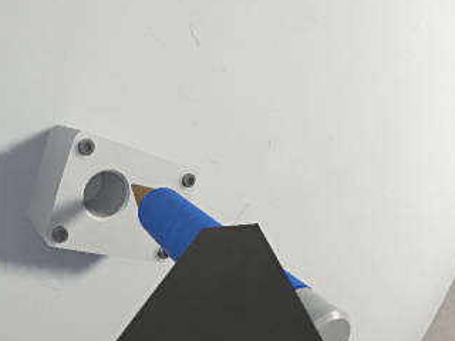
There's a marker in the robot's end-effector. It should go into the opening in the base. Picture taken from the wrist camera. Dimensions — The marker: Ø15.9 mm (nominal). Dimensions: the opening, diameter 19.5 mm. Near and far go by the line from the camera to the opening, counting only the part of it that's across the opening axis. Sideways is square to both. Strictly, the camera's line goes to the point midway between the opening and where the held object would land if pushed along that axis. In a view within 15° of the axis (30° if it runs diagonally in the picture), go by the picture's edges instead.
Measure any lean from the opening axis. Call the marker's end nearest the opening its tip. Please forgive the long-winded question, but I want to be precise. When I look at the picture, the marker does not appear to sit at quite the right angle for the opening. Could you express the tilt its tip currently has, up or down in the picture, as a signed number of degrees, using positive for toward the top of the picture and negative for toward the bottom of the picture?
+7.3°

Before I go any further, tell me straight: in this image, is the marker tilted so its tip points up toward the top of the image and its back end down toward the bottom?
Yes

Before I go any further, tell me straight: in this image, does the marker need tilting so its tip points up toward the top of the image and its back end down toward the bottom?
No

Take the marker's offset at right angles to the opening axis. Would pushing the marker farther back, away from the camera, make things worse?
Yes

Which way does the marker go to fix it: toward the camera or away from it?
Toward the camera, 4.4 mm.

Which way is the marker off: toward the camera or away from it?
Away from the camera, 4.4 mm.

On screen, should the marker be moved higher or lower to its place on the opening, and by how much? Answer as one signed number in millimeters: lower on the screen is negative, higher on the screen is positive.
-8.4 mm

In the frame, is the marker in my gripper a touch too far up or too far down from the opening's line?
up

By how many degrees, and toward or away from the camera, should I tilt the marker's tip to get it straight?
6.9 degrees, toward the camera.

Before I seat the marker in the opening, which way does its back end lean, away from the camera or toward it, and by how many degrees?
Toward the camera, by 6.9 degrees.
